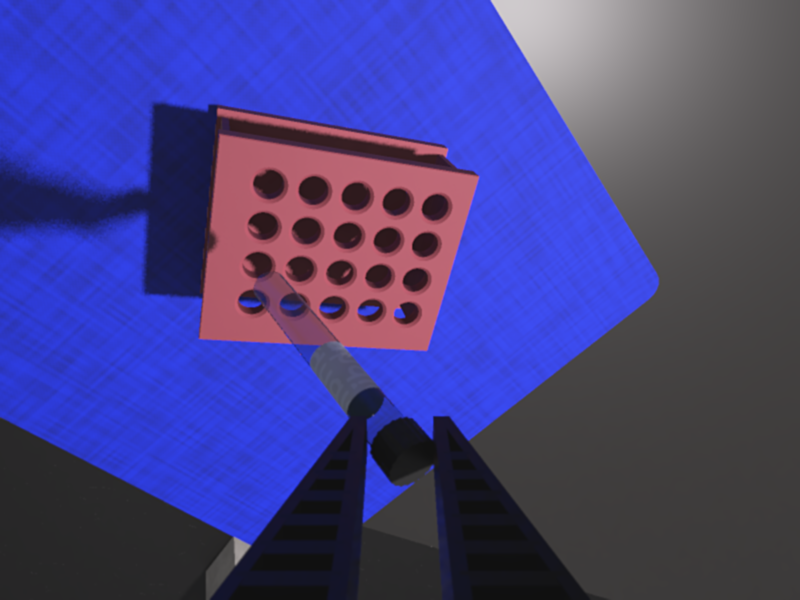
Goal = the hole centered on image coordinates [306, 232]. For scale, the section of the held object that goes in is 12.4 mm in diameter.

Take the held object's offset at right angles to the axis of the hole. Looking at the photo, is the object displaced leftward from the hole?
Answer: Yes

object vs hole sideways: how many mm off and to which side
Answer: 20.0 mm, left

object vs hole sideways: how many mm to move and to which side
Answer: 20.0 mm, right

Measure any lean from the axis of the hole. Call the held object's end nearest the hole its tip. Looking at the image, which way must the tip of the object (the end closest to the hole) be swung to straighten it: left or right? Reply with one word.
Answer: right

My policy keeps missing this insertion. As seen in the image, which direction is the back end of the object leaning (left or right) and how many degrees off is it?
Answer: Right, 17 degrees

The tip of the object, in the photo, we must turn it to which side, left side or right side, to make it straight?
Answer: right

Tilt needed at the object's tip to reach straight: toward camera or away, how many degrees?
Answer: Away, 7°

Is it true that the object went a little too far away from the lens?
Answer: No

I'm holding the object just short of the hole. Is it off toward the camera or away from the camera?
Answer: It's off toward the camera.

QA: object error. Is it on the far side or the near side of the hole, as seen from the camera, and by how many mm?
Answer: Near side, 3.2 mm
